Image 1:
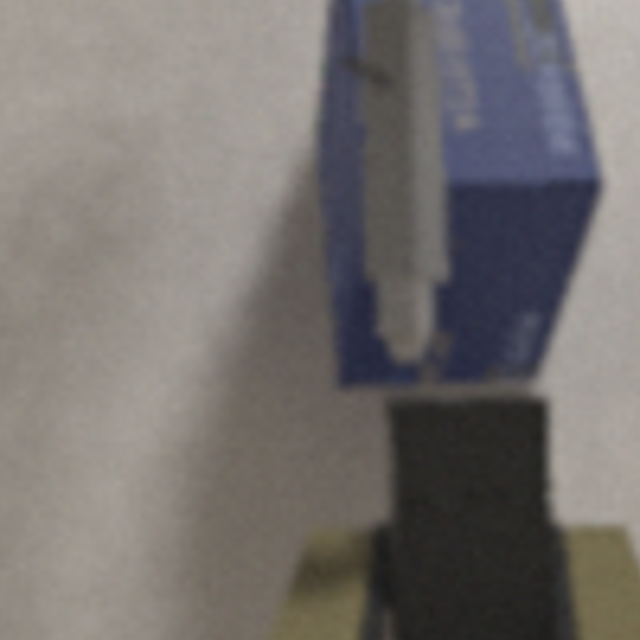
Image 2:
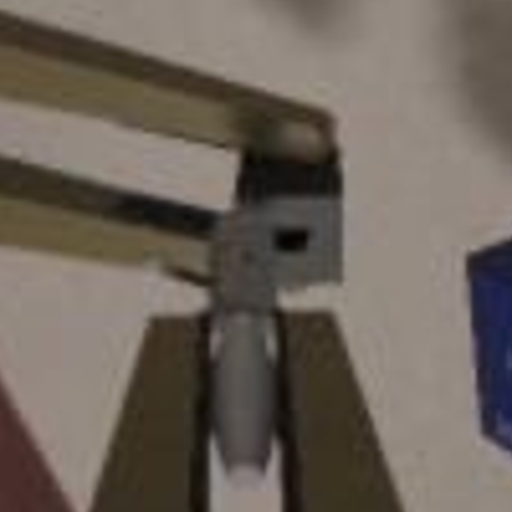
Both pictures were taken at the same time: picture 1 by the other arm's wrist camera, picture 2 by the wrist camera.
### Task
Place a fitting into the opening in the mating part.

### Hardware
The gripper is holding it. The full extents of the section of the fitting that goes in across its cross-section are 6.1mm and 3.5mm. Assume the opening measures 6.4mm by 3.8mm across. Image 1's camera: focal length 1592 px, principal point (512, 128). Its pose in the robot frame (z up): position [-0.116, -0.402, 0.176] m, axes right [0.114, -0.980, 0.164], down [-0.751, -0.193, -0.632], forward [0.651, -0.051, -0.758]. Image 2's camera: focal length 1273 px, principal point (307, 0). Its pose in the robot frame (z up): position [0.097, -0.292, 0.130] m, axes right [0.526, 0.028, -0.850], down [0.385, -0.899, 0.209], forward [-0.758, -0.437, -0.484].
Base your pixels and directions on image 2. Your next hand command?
Swing the fitting's tail end 3° left, pivoting on its tip. Roll it 22° counterclockwise, as seen from its tail end. Shift the fitting 7 mm right and 5 mm away from the camera. Then push it straight in.
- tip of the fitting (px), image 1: (408, 360)
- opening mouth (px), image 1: (463, 398)
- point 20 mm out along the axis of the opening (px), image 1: (456, 186)
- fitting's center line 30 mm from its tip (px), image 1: (401, 35)
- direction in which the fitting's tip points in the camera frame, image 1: [0.03, 0.98, -0.19]
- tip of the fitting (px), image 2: (240, 218)
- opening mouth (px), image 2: (288, 241)
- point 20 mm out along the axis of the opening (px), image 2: (286, 301)
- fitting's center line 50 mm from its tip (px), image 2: (243, 400)
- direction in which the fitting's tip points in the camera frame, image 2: [-0.06, -0.24, 0.97]
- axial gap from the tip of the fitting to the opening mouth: 4 mm
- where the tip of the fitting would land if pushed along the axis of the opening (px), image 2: (242, 208)
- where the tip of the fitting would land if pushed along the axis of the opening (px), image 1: (409, 403)

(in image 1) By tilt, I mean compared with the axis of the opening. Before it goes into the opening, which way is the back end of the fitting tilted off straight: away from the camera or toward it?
The back end is tilted 3° away from the camera.

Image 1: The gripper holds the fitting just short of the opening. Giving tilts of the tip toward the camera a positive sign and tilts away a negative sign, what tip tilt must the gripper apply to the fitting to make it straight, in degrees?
-3°
